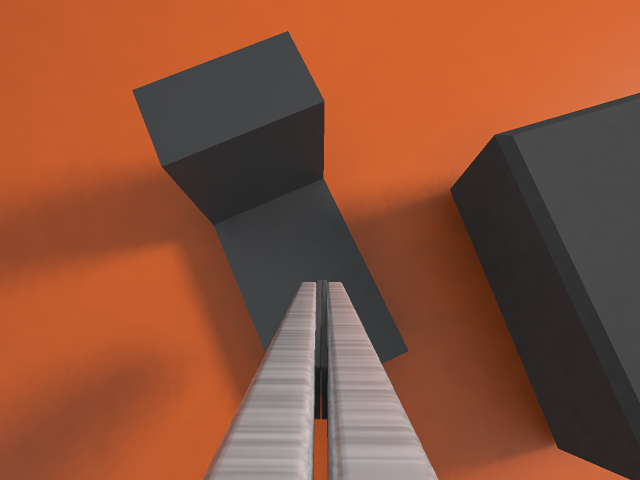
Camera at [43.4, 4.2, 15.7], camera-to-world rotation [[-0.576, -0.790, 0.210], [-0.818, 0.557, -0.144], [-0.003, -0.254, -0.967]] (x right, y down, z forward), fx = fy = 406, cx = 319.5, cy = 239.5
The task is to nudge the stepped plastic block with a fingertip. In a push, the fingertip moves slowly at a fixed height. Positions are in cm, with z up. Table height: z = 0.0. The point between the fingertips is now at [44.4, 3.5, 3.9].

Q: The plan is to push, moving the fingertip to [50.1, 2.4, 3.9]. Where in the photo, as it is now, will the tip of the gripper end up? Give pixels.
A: [245, 137]

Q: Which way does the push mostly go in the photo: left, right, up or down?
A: up

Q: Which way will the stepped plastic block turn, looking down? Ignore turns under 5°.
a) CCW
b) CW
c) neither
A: c
